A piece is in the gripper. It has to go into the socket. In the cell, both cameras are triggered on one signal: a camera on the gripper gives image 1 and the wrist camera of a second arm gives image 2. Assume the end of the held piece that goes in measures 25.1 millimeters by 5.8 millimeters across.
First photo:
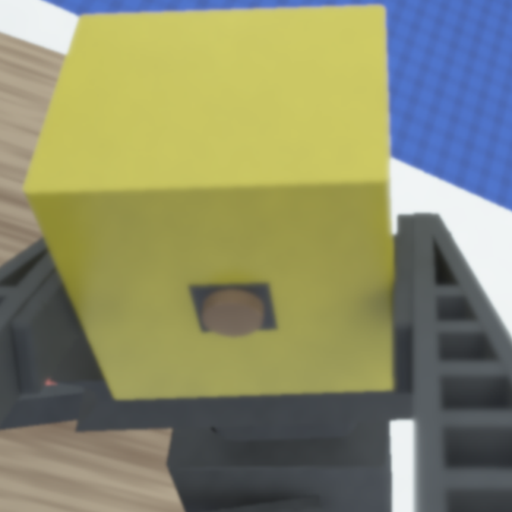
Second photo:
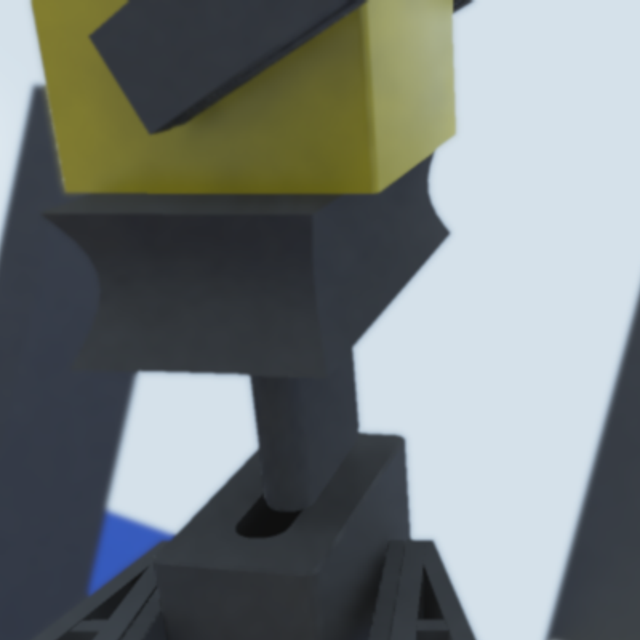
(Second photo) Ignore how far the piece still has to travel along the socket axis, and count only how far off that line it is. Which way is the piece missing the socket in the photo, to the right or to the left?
It's missing it to the right.

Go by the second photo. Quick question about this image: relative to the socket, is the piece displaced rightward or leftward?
It's displaced rightward.

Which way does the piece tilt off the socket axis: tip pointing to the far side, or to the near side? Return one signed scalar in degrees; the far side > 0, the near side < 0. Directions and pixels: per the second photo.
0

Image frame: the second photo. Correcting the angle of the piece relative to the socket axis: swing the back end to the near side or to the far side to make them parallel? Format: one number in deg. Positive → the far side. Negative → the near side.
0

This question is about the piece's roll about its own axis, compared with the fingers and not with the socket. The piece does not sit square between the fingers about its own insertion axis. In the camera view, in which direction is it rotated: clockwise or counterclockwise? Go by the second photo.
Counterclockwise

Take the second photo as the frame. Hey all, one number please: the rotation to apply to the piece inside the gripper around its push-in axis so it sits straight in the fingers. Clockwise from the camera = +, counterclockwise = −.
2°

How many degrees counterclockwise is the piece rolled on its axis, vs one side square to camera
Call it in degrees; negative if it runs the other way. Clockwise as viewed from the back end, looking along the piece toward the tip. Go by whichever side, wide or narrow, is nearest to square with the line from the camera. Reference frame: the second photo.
-20

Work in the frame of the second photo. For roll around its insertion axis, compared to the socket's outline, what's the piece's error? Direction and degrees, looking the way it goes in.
Counterclockwise 2°

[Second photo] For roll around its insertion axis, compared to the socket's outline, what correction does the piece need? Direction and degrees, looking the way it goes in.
Clockwise 2°
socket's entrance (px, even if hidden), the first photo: (280, 417)
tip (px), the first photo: (287, 424)
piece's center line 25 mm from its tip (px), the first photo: (271, 345)
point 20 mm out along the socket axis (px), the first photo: (268, 356)
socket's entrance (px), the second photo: (292, 489)
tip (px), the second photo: (316, 467)
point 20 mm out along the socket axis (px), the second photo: (275, 332)
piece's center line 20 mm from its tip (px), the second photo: (300, 308)
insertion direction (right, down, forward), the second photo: [0.03, 0.91, 0.42]
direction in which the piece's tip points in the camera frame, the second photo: [0.03, 0.91, 0.42]
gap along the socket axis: 2.4 mm
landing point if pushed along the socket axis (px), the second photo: (317, 485)
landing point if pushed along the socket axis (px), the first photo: (288, 431)

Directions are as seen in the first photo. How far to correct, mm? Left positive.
0.9 mm
